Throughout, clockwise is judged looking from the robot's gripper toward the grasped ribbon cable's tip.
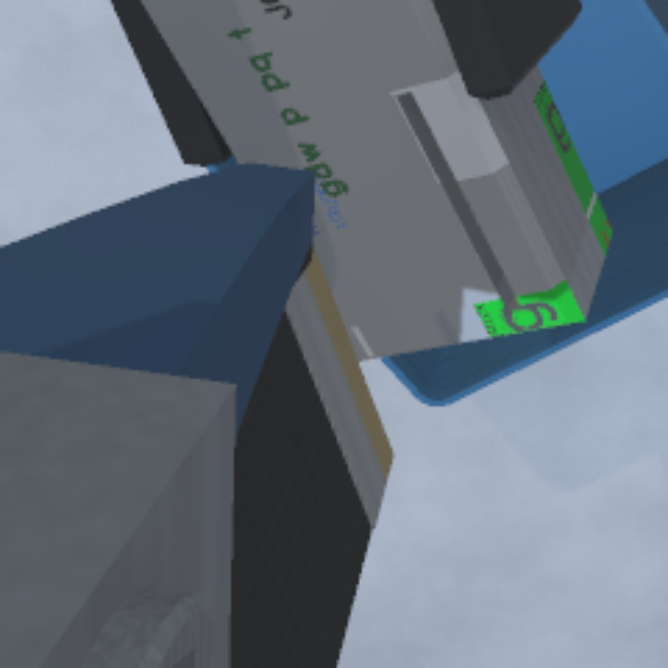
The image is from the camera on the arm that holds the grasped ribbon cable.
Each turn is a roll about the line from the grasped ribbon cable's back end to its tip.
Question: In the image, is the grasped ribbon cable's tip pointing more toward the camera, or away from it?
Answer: Away

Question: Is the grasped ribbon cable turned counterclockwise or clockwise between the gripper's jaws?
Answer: Counterclockwise

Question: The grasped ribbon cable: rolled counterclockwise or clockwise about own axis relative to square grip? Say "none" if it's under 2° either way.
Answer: Counterclockwise
